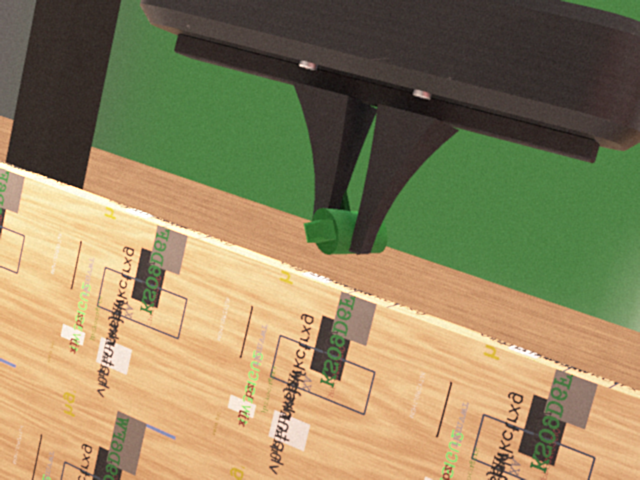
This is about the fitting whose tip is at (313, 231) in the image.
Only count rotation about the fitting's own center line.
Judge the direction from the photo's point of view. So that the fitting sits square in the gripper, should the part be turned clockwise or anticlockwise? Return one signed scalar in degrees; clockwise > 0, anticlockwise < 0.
27

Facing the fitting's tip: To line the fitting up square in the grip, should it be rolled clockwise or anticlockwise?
Clockwise

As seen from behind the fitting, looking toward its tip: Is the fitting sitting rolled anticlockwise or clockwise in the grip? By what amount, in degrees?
Clockwise, 27 degrees

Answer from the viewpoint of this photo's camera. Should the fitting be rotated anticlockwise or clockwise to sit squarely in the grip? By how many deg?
Clockwise, 27 degrees
